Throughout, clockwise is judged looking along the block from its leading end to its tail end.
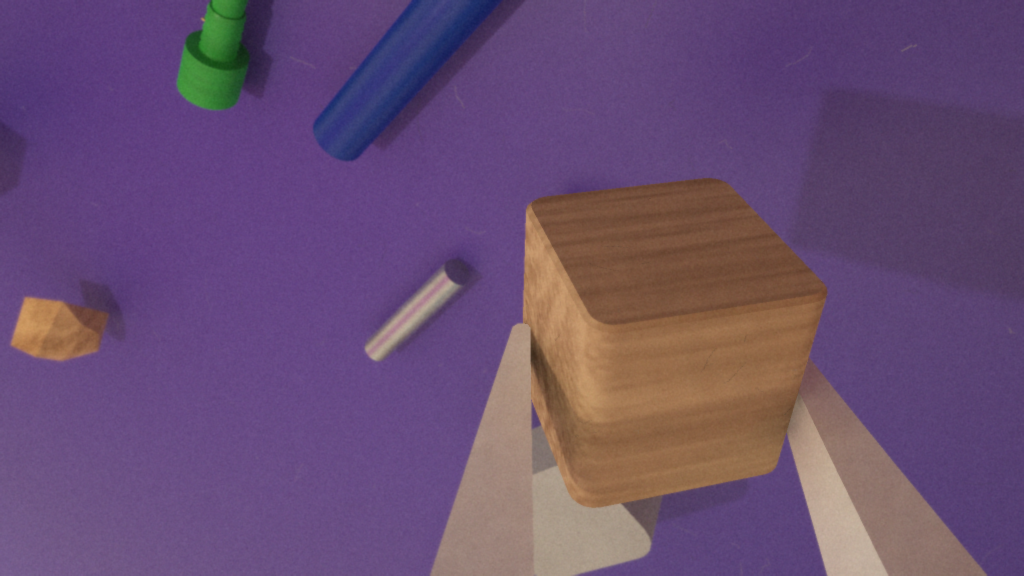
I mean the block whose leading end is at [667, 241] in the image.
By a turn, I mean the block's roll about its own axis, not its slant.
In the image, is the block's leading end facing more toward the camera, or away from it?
toward
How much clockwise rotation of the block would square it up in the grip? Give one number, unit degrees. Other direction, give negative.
15.2
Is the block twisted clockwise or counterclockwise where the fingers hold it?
counterclockwise
